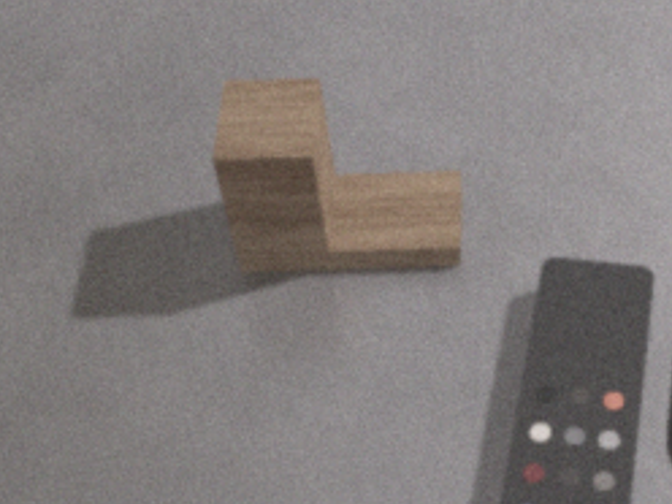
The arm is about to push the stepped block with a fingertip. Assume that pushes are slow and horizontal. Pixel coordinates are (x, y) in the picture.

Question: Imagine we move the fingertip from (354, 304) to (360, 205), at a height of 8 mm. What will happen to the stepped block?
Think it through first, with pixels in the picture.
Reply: In the picture, it goes mostly up.
The center of mass is at (303, 185). Projected to the push's height, it's at (309, 218).
The push's line passes right of the center of mass.
Pushing up, right of the center of mass, turns it counterclockwise.
Answer: It slides, and turns counterclockwise by about 50° (seen from above).
